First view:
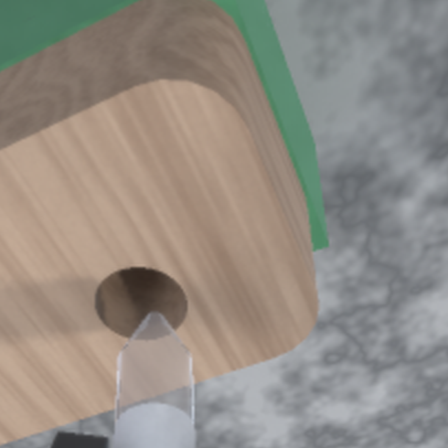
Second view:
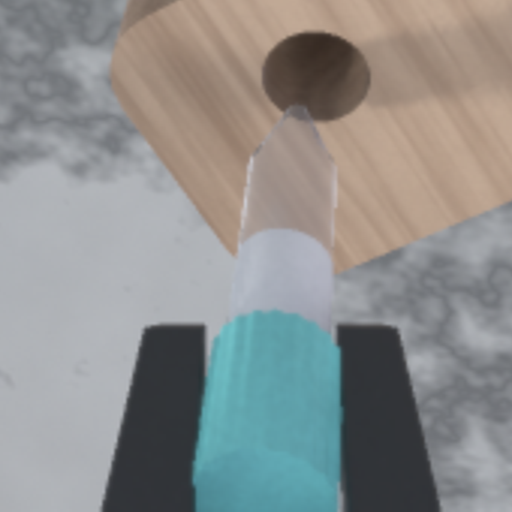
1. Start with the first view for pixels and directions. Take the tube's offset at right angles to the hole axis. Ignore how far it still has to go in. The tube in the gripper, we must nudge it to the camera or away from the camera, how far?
Away from the camera, 1.7 mm.

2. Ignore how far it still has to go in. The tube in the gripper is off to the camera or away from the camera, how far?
To the camera, 1.7 mm.

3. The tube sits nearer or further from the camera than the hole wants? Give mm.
Nearer, 1.7 mm.

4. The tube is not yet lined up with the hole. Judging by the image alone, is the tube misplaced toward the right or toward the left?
Toward the right

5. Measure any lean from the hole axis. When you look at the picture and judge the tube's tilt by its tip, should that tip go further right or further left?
The tip should go further right.

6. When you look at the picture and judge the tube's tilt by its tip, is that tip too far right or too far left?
The tip is too far left.
